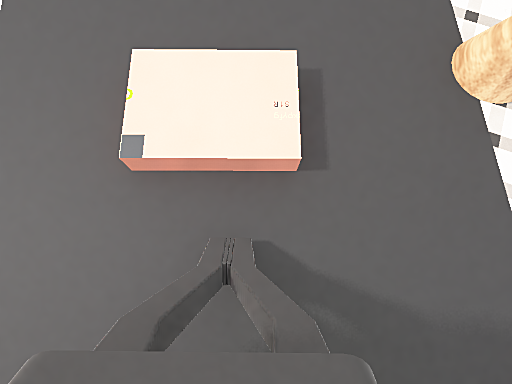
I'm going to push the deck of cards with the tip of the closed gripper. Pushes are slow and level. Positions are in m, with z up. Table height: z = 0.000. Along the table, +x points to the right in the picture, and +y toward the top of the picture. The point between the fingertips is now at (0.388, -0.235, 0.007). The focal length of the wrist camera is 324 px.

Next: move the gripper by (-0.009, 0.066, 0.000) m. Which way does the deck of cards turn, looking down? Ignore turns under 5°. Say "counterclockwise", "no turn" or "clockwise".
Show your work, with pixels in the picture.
The push goes from (230, 247) to (215, 120).
In the picture, it goes mostly up.
The center of mass is at (214, 110).
The push's line passes through the center of mass.
Pushing up, through the center of mass, slides it with almost no turn.
Answer: no turn
